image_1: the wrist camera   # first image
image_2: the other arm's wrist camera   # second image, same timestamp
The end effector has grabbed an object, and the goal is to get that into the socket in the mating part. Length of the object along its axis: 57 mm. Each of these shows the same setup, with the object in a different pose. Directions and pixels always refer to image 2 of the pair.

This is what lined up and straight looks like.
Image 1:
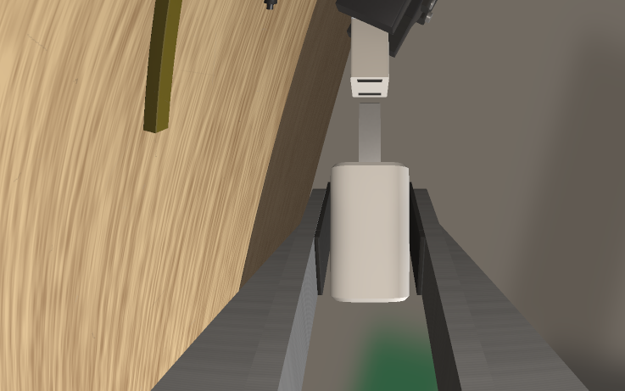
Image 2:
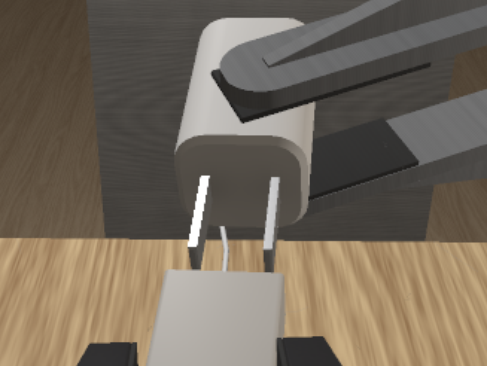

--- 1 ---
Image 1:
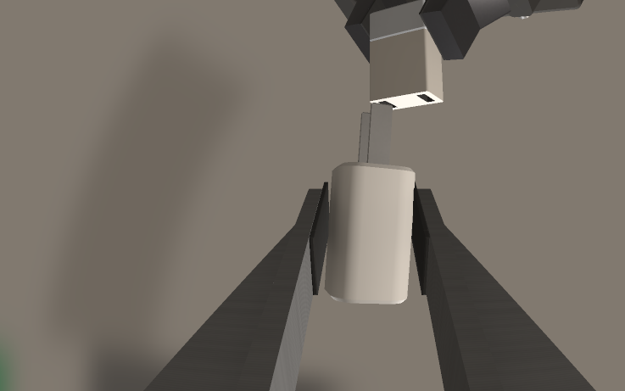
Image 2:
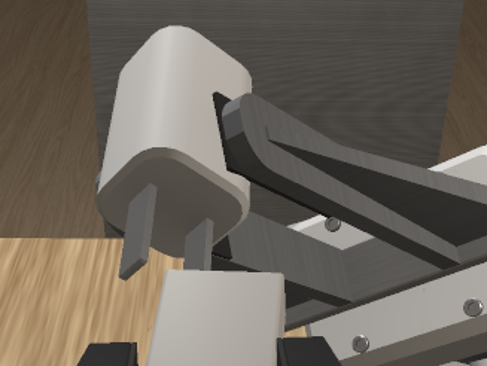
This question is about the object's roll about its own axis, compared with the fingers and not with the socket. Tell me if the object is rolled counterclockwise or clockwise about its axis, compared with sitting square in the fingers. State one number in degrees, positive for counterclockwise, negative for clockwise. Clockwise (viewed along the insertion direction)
-14
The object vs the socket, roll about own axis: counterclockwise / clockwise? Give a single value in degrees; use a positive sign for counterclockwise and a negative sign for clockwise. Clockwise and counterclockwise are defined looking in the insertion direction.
+44
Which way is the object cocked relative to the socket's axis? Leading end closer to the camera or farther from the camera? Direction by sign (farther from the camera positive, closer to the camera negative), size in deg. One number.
-1
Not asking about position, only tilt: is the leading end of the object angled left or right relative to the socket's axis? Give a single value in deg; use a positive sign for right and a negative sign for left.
+4
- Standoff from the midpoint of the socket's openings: 0.7 mm

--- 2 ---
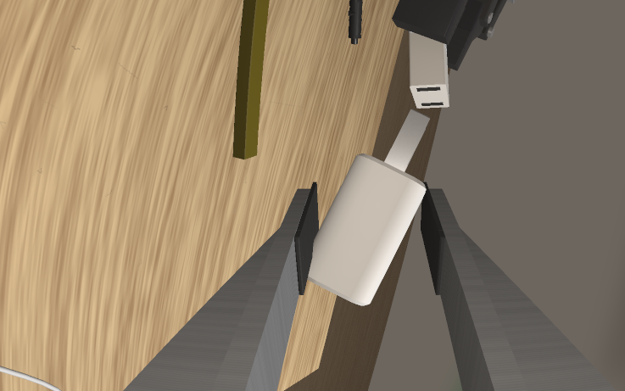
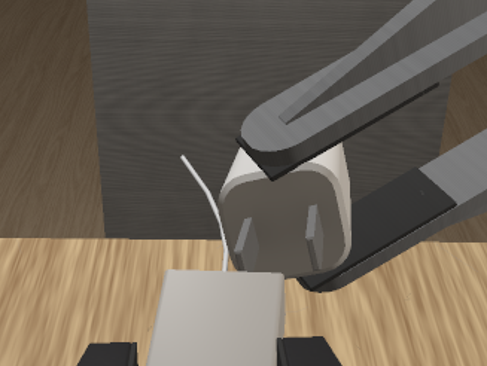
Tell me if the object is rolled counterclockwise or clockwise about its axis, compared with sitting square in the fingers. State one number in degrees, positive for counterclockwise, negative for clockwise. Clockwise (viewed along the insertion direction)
+2
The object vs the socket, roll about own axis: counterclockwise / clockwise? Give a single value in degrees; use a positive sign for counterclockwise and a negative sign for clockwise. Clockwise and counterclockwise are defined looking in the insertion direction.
-13
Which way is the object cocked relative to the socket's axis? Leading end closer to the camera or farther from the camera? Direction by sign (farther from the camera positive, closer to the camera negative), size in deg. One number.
-26
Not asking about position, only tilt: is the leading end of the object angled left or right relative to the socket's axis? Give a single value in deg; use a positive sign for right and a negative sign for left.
-3
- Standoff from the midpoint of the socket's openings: 10.4 mm
